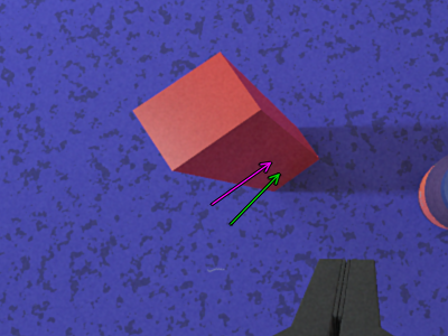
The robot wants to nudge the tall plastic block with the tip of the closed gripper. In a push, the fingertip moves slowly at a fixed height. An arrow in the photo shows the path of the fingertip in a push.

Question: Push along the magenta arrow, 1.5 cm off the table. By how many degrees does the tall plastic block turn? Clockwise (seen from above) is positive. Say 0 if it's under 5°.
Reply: 0
